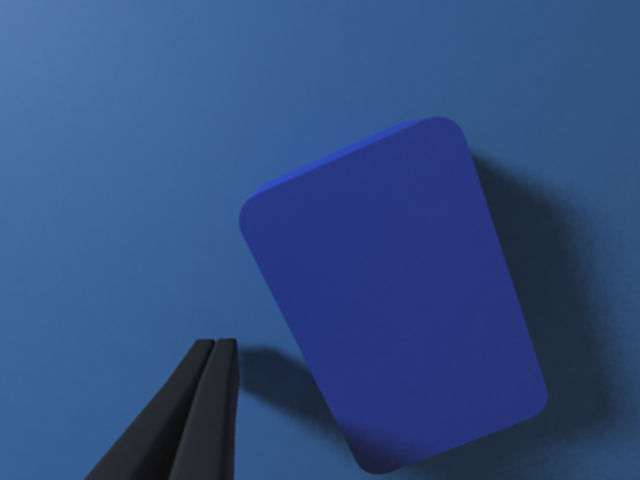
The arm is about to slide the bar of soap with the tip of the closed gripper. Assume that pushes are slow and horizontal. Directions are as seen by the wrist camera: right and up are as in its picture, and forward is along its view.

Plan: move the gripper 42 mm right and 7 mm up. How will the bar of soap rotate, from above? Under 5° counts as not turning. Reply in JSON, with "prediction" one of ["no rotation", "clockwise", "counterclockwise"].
{"prediction": "counterclockwise"}

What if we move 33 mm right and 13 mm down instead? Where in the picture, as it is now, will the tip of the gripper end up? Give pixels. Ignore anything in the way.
(331, 404)
